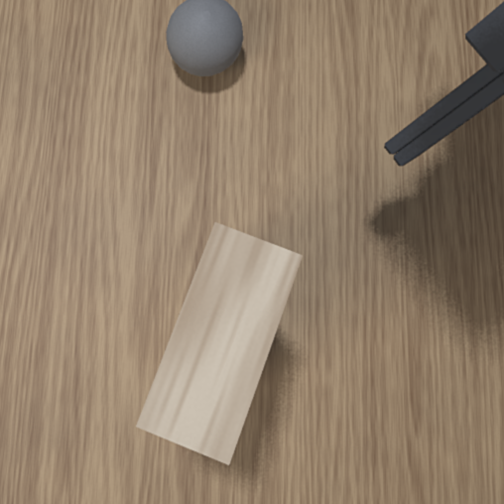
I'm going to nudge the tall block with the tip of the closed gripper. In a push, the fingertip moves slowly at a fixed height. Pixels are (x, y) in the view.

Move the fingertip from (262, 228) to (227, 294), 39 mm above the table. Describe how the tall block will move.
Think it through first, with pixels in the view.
In the view, it goes mostly down.
The center of mass is at (208, 338).
The push's line passes through the center of mass.
Pushing down, through the center of mass, slides it with almost no turn.
Answer: It slides along with almost no turn.
